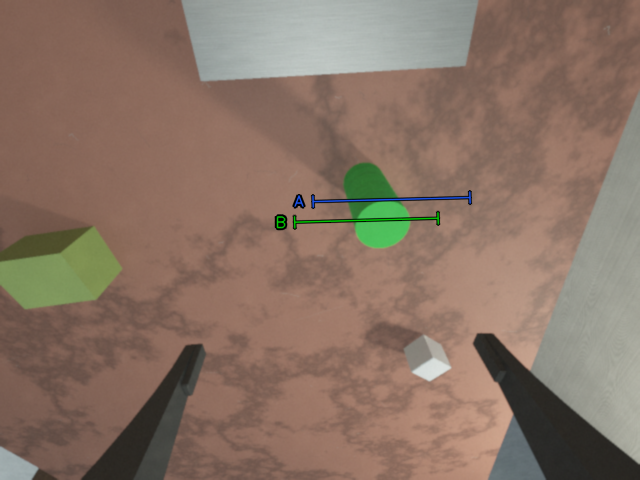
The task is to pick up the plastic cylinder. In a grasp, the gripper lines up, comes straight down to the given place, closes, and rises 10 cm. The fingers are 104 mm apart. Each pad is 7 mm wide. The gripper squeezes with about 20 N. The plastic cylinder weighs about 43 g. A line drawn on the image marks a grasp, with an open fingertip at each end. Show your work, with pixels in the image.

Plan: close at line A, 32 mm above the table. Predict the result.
Open fingertips: (313, 201) and (469, 197)
Way in: clear.
The fingers overlap it by 33 mm from their tips.
Width at the pads: 29 mm
Once gripped, the pads press on it head-on.
Weight: about 43 g
Center of mass: (371, 200), 0 mm horizontally from the middle of where it's gripped
The pads can hold that.
Answer: It's held firmly, and lifts cleanly.
